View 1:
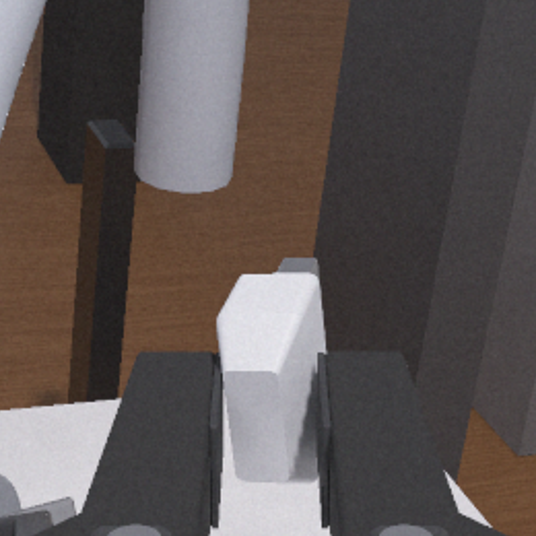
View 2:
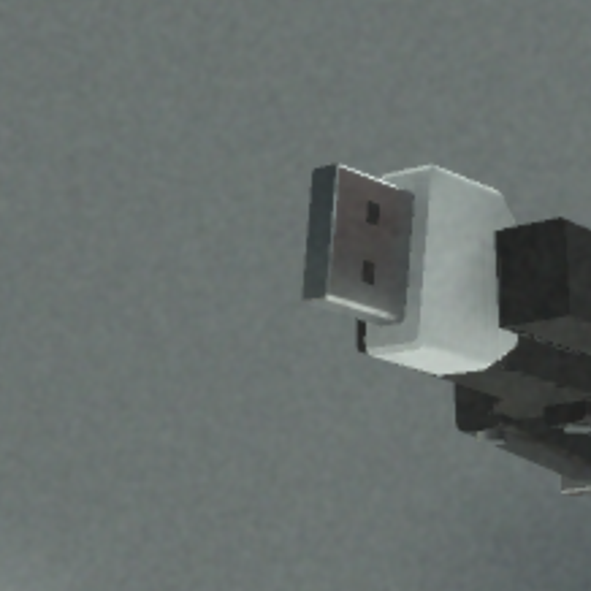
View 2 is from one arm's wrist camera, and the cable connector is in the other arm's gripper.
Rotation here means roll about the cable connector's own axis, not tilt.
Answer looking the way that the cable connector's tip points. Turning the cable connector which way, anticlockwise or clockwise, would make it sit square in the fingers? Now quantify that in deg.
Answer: Clockwise, 6°
